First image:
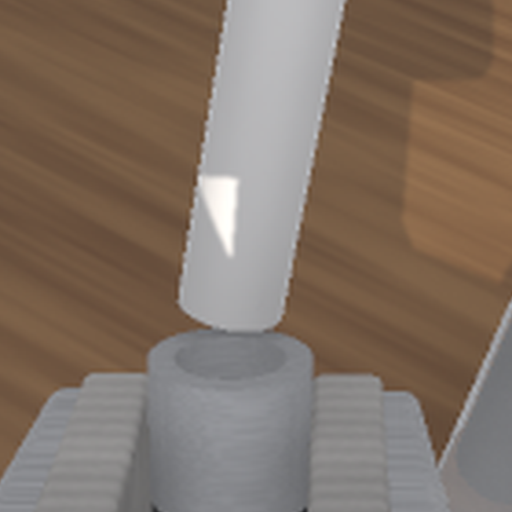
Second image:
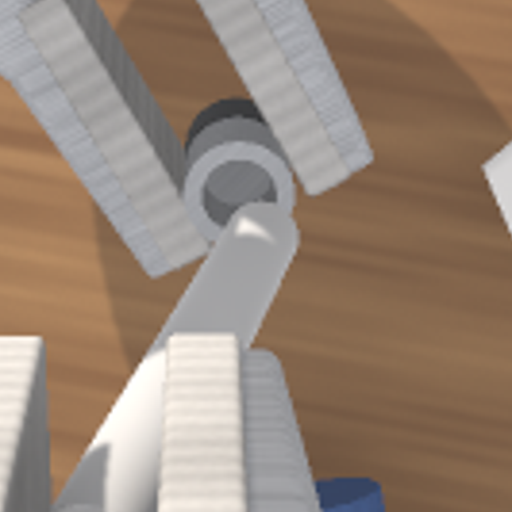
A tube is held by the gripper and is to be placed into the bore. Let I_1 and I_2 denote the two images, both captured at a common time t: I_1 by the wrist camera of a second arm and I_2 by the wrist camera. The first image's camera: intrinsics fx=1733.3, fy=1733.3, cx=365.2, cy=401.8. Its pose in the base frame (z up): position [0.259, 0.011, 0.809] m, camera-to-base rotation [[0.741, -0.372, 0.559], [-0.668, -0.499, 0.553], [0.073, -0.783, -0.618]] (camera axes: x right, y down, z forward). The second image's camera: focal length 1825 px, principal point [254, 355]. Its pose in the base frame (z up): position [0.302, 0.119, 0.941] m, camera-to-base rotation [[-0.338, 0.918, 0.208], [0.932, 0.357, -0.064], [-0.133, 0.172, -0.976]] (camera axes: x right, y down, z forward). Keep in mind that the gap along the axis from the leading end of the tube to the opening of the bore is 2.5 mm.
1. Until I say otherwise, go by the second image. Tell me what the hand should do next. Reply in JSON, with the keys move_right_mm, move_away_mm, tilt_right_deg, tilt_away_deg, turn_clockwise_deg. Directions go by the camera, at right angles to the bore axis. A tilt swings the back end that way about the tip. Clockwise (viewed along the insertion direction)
{"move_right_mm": -2.4, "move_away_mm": -4.5, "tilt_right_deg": 11, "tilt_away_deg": 1, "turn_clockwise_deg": 0}
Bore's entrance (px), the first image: [230, 357]
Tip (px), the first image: [230, 306]
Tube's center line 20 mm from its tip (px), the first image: [272, 76]
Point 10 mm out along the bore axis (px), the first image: [230, 238]
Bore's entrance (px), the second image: [239, 195]
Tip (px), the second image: [262, 236]
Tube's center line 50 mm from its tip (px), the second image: [175, 395]
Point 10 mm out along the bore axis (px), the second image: [240, 220]
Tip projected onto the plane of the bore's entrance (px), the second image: [262, 229]
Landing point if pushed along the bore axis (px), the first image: [230, 334]

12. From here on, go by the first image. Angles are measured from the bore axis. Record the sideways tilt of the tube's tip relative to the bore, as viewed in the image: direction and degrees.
Left, 9°

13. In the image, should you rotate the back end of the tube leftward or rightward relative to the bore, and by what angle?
Leftward, 9°
